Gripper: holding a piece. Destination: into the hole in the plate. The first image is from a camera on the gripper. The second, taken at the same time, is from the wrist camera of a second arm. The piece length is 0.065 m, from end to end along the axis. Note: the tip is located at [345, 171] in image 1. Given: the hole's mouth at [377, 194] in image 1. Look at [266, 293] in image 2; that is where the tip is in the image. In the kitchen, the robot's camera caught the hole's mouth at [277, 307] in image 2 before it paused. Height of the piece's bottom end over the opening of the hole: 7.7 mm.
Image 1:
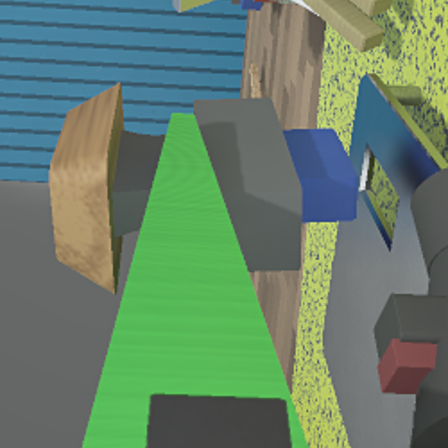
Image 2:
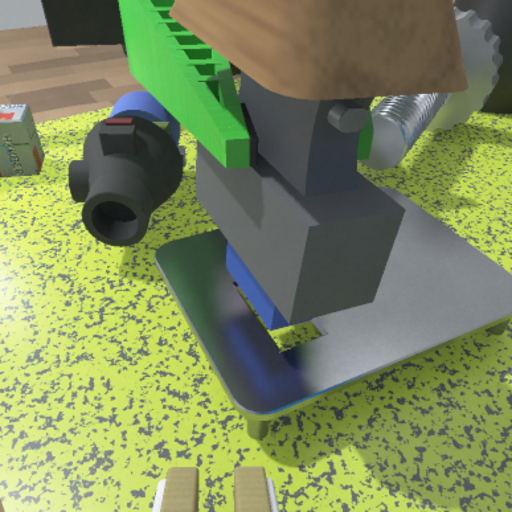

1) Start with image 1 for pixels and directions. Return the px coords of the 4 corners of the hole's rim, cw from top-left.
[367, 147], [397, 199], [389, 246], [360, 189]
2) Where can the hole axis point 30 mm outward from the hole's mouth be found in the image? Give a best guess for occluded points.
[247, 187]
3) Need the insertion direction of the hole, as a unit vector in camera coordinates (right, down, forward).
[1.00, 0.06, 0.03]
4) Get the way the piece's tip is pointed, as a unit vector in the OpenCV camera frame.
[1.00, -0.03, 0.00]
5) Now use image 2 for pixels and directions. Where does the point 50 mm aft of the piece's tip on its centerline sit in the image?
[302, 58]
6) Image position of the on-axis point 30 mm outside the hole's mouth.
[284, 201]
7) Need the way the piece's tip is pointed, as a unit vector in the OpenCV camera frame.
[-0.10, 0.73, 0.67]
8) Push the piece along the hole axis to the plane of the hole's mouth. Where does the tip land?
[266, 317]
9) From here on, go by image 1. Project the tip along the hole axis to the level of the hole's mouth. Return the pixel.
[378, 173]
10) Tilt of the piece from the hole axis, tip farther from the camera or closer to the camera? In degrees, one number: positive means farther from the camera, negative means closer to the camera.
-3
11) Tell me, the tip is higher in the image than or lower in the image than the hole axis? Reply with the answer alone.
higher
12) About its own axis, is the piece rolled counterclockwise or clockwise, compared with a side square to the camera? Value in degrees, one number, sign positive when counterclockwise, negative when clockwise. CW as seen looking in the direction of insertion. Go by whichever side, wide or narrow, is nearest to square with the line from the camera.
-29
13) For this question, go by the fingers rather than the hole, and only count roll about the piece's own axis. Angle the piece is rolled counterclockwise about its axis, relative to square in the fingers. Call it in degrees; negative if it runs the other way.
16
